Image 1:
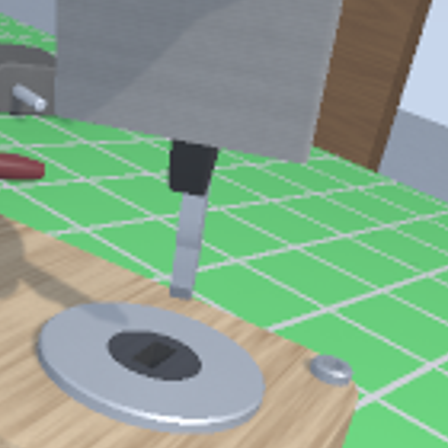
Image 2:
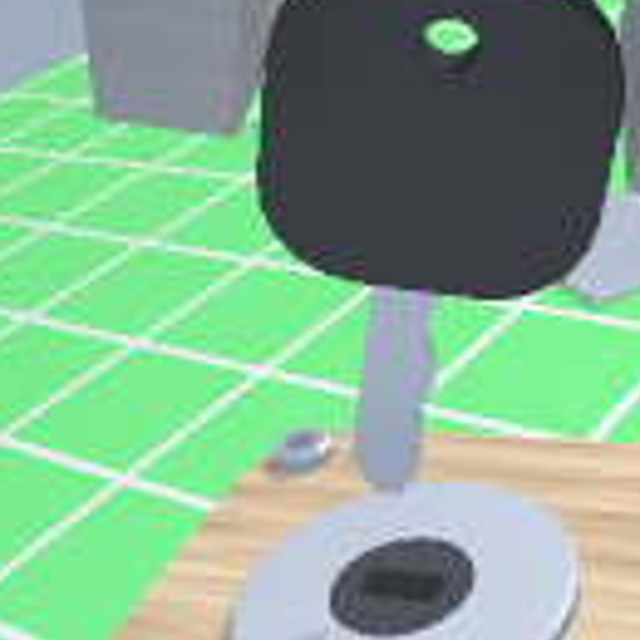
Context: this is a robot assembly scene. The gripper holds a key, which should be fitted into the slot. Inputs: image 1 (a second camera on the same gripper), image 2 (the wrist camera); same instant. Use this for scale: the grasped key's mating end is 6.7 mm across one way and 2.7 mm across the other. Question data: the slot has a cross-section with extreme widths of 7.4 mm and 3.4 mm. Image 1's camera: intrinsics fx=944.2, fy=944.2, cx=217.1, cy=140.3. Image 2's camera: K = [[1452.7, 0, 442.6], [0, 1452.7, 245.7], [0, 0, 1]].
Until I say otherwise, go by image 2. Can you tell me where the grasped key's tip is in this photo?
[389, 482]
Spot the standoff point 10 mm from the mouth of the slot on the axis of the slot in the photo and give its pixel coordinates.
[376, 489]
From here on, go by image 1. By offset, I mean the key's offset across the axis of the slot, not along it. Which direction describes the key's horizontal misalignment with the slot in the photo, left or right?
Right
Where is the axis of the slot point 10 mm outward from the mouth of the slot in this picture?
[173, 285]
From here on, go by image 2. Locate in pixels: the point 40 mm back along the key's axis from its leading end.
[450, 40]
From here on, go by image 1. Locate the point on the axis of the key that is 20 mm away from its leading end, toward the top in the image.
[199, 163]
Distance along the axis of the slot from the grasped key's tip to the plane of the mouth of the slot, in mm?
10 mm
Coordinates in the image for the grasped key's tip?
[181, 293]
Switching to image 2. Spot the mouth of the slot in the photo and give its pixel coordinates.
[401, 585]
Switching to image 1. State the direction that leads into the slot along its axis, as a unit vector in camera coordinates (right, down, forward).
[-0.26, 0.94, 0.23]
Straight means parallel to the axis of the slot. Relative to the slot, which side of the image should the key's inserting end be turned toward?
Left
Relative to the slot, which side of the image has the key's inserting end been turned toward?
Right
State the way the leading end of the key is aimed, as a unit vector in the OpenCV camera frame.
[-0.12, 0.84, 0.53]
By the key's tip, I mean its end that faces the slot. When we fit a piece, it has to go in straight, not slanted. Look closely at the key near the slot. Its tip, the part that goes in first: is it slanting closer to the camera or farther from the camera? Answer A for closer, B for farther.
B
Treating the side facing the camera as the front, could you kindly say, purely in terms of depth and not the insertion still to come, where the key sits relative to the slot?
In front of it
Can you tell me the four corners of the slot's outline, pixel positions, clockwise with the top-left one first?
[130, 358], [156, 340], [178, 350], [152, 369]
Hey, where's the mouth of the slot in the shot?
[154, 354]
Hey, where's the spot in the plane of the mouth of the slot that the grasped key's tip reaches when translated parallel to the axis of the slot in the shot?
[163, 360]
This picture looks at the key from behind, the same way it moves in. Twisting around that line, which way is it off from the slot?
Counterclockwise.
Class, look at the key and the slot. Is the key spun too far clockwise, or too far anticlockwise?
anticlockwise
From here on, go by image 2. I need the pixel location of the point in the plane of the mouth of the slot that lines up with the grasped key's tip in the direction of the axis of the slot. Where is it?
[413, 574]
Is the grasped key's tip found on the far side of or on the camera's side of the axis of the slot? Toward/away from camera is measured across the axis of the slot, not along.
far side
